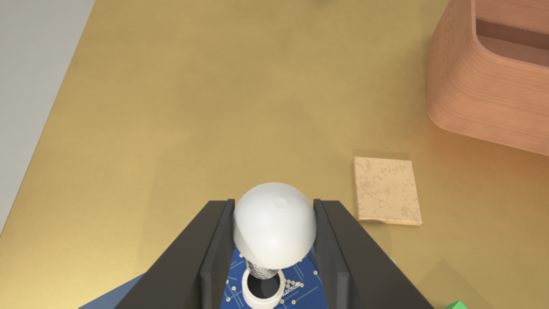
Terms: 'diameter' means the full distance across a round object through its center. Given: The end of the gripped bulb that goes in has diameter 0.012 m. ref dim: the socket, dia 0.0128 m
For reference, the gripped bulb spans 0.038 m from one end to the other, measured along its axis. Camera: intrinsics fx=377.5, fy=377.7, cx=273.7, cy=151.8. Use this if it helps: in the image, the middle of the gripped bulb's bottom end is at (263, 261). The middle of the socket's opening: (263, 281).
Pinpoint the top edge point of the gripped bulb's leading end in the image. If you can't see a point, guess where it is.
(263, 245)

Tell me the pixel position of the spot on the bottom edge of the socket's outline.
(263, 299)

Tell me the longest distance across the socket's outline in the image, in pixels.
34

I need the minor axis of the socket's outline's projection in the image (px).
33

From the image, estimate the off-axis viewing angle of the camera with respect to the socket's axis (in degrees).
14

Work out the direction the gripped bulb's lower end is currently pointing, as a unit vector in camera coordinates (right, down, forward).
[-0.14, 0.62, 0.78]

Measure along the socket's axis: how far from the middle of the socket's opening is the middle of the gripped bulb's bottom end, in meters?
Unclear from nearly end-on: about 0.013 to 0.029 m. A side view would settle it.

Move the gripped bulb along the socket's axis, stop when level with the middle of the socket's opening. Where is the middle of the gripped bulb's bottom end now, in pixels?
(261, 279)

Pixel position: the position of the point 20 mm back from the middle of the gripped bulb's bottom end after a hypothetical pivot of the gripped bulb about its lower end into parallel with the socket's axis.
(265, 241)

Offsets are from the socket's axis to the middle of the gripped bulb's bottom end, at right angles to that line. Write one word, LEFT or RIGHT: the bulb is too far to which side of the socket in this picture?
LEFT

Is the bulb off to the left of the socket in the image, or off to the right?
It's off to the left.

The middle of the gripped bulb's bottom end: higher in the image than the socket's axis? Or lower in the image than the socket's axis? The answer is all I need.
higher

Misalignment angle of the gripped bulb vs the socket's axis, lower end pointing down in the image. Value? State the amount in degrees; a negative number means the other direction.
5
